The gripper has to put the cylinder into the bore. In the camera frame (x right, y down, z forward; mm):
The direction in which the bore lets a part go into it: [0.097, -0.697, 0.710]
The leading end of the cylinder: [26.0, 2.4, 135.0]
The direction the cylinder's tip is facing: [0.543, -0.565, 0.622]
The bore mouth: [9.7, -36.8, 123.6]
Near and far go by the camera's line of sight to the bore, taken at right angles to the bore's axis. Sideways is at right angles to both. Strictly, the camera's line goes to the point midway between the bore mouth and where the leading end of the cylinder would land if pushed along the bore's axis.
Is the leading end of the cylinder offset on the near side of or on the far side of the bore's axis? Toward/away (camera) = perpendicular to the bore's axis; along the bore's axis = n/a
far side

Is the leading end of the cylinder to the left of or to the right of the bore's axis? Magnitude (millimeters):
right, 14.5 mm

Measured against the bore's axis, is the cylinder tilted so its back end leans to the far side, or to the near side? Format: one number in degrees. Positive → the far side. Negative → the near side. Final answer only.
-4.9

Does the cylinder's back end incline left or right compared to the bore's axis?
left
